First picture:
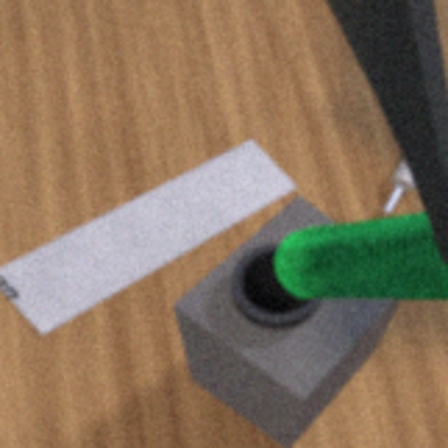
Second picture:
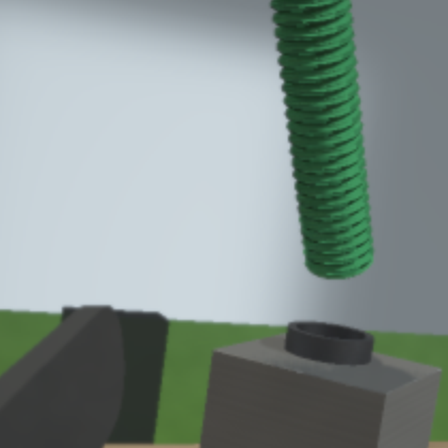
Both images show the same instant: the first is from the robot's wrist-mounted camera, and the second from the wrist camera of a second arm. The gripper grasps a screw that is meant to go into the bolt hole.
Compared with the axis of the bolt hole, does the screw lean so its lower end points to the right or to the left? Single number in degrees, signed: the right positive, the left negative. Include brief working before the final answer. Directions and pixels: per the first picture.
Lower end at [309, 263]
50 mm back along its center line: [405, 257]
If it were straight, that would be at [327, 171]
The difference has a component of 89.7 px to the right
At about 4.69 px/mm, that's 89.7 / 4.69 = 19.1 mm
Its rear end leans asin(19.1 / 50) = 22° that way, so its lower end points to the left
Final answer: -22

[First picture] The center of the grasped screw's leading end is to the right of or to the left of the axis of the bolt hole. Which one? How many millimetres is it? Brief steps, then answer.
Lower end at [309, 263], bolt hole at [279, 281]
Gap along the axis ≈ 21.1 mm
Pushed straight in, it lands at [304, 290]
Its miss has a component of 26.0 px to the right
Scale that way ≈ 3.58 px/mm
Offset = 26.0 / 3.58 = 7.3 mm
Final answer: 7.3 mm right

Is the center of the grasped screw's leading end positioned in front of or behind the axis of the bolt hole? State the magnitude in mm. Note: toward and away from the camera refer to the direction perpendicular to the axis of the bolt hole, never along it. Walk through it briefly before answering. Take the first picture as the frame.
The first picture: lower end at [309, 263], bolt hole at [279, 281]
The second picture: lower end at [339, 262], bolt hole at [331, 330]
Let g be the gap along the axis, d the offset away from the first picture's camera, and s the offset to the right in the first picture
s ≈ 7.3 mm
In the first picture it looks 5.9 mm out along the axis: 0.38 g + 0.92 d - 0.04 s = 5.9
In the second picture it looks 19.5 mm out along the axis: 0.98 g + 0.03 d - 0.18 s = 19.5
Solving: g = 21.3 mm, d = -2.1 mm
Final answer: 2.1 mm in front

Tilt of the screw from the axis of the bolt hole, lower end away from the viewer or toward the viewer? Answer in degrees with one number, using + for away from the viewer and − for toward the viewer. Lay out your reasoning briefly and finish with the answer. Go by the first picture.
Lower end at [309, 263]
50 mm back along its center line: [405, 257]
If it were straight, that would be at [327, 171]
The difference has a component of 59.2 px toward the viewer
At about 3.93 px/mm, that's 59.2 / 3.93 = 15.1 mm
Its rear end leans asin(15.1 / 50) = 18° that way, so its lower end points away from the viewer
Final answer: 18
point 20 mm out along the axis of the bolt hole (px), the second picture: [341, 263]
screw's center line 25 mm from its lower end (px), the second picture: [330, 182]
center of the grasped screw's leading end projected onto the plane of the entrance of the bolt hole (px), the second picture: [328, 335]

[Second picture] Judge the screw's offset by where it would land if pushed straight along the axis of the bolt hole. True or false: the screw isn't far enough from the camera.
True

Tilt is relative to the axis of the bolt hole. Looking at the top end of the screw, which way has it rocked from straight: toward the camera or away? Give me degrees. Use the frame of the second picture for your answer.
Toward the camera, 26°

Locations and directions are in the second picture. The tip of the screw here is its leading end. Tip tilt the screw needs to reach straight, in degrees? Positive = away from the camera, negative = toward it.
-26°
